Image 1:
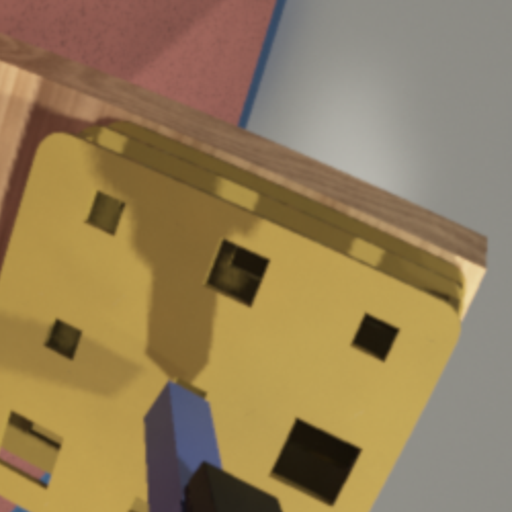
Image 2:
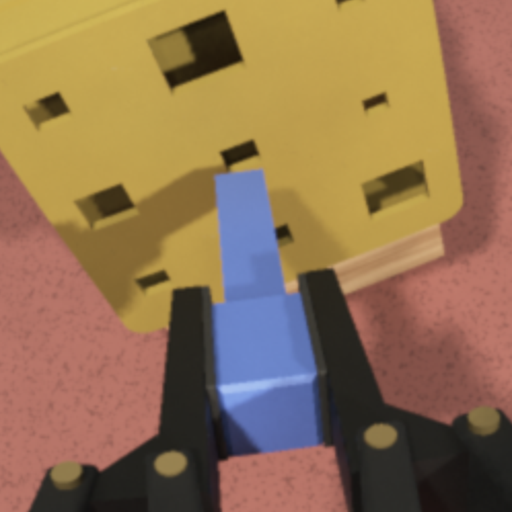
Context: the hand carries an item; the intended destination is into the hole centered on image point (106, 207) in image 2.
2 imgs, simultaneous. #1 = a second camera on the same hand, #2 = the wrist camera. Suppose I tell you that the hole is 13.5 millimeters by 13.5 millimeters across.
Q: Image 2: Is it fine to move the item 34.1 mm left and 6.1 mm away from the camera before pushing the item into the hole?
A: No. Swing the item's tail end 7° right and 22° away from the camera, pivoting on its tip. Twist it 12° counterclockwise, as seen from its tail end. Then make that move, and push it straight in.
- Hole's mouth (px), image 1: [236, 272]
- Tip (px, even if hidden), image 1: [176, 408]
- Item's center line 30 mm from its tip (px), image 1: [183, 469]
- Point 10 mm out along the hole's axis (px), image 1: [224, 282]
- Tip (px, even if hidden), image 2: [241, 192]
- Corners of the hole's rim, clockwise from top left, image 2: [73, 201], [121, 182], [139, 213], [93, 231]
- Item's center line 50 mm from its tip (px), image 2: [256, 303]
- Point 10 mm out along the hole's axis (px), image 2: [112, 236]
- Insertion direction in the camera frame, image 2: [-0.23, -0.64, 0.74]
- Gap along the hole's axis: 11.9 mm
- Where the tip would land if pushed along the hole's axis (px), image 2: [230, 159]
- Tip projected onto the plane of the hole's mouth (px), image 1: [191, 392]
